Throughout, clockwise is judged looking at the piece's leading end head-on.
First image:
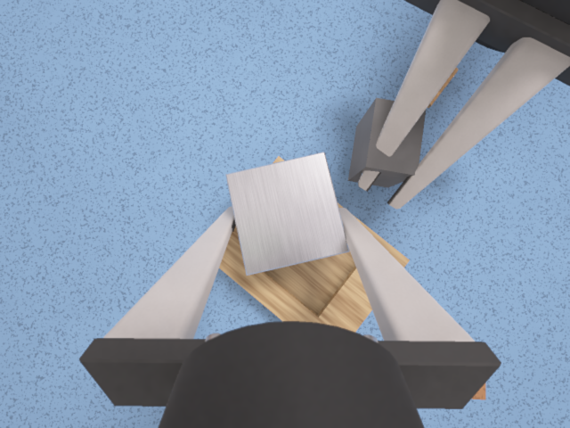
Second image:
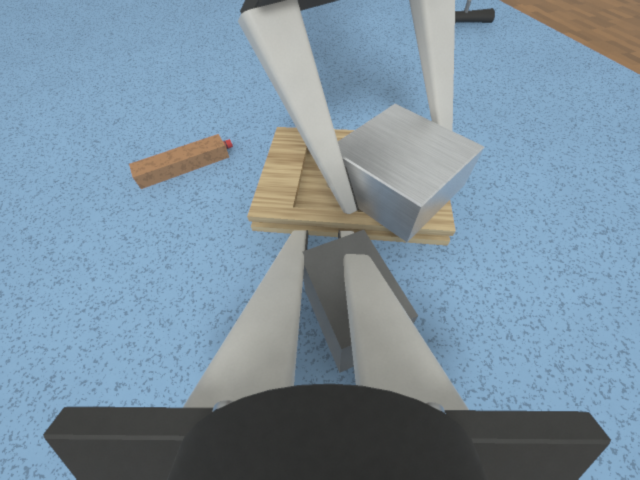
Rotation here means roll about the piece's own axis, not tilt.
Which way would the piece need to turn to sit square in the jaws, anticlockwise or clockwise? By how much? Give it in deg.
Anticlockwise, 13°

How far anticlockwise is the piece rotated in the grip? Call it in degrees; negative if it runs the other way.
-13
